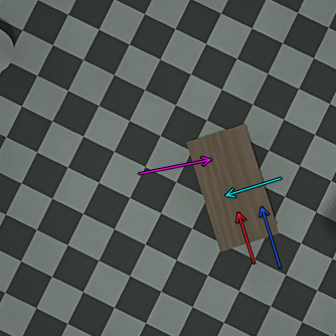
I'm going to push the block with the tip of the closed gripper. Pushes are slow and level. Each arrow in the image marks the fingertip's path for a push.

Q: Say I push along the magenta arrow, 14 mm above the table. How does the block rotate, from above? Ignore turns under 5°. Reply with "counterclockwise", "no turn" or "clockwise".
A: clockwise
